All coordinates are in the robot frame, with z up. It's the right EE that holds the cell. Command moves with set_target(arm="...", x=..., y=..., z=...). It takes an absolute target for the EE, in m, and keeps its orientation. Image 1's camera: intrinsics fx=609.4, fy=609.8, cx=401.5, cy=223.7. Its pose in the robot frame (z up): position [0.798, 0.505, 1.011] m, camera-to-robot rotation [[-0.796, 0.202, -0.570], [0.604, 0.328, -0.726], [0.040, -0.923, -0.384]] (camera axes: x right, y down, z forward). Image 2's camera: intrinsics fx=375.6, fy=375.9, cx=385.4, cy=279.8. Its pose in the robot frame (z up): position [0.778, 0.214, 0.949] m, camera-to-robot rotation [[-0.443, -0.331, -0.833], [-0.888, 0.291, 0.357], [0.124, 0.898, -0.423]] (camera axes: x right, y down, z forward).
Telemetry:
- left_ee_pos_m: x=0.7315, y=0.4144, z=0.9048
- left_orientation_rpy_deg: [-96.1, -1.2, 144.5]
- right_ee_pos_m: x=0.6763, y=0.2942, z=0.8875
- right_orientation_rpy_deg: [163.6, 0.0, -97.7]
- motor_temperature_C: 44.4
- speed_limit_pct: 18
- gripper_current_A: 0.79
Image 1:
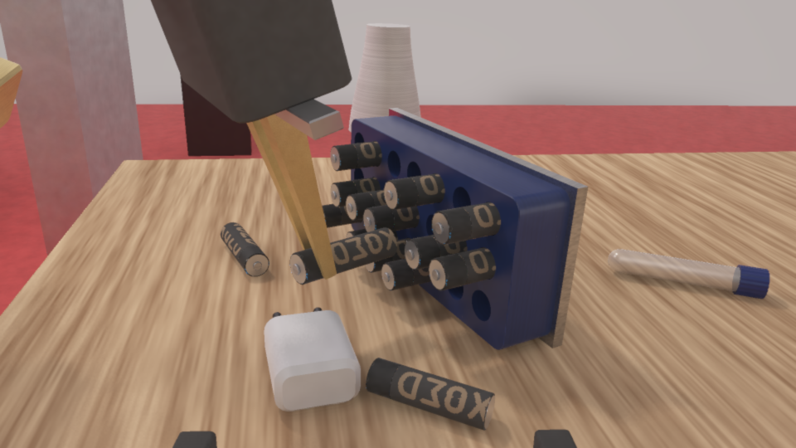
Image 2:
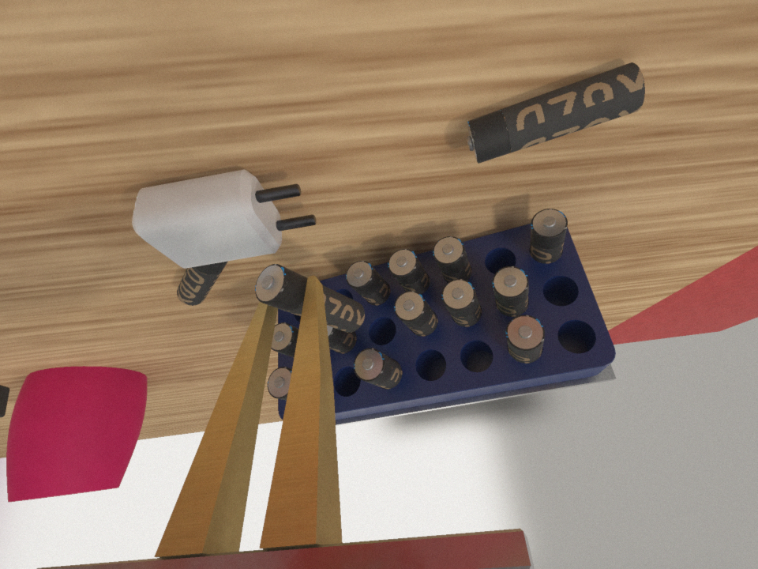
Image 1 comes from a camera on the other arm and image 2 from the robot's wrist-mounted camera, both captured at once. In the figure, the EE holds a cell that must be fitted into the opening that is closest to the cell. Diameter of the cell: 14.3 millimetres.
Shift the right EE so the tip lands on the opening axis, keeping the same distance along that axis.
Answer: set_target(arm="right", x=0.6757, y=0.2897, z=0.8876)

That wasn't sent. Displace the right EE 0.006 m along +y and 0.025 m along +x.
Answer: set_target(arm="right", x=0.7013, y=0.3002, z=0.8875)
